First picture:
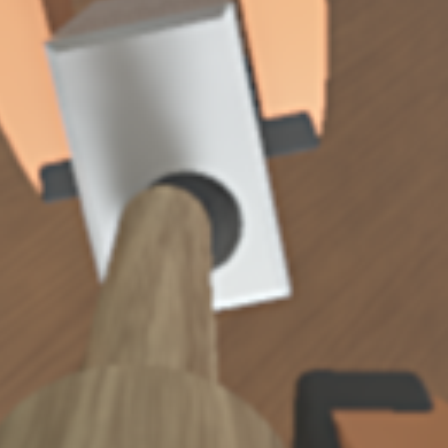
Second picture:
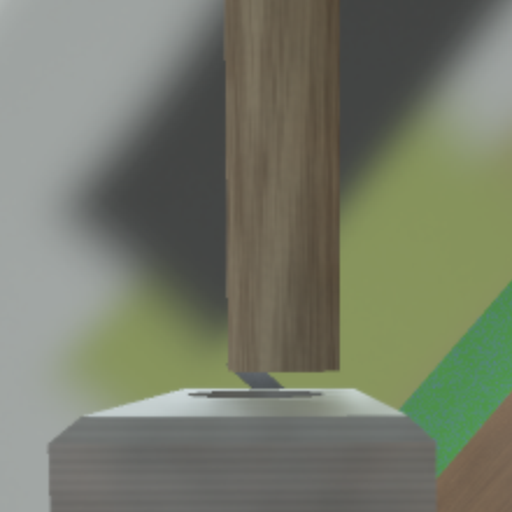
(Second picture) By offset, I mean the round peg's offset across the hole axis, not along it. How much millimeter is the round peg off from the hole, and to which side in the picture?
2.8 mm to the right
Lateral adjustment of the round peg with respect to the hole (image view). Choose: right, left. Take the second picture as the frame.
Left
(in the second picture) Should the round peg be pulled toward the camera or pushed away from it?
pushed
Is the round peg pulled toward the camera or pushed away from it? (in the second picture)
pulled
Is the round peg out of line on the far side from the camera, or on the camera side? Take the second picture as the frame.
On the camera side, 0.8 mm.
